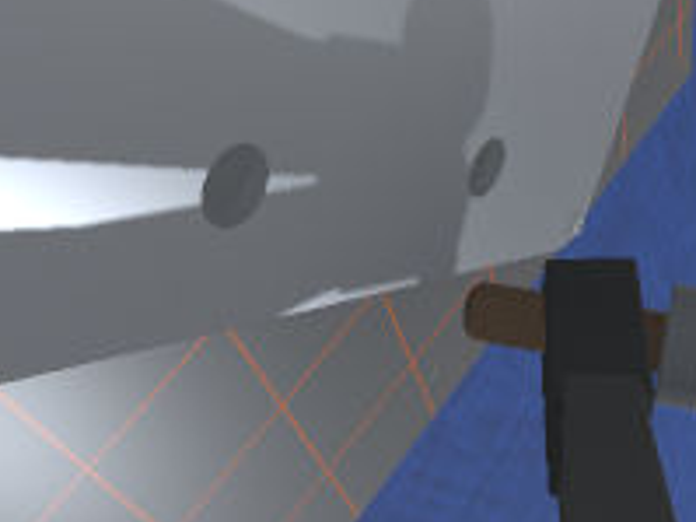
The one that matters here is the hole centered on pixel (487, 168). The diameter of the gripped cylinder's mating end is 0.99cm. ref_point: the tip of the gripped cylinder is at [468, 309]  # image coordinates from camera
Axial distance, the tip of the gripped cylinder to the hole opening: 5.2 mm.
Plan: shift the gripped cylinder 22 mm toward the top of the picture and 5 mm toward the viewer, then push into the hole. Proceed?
No. Swing the gripped cylinder's back end 16 deg toward the bottom of the picture and 13 deg toward the viewer, pivoting on its tip. Then make that move, and guide it straight in.
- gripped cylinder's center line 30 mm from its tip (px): [649, 340]
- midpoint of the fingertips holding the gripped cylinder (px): [586, 314]
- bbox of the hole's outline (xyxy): [468, 137, 505, 197]
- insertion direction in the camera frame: [-0.83, -0.42, 0.37]
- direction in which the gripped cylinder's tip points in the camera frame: [-0.97, -0.17, 0.18]
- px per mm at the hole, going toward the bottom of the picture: 6.3
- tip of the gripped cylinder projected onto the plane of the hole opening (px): [443, 296]
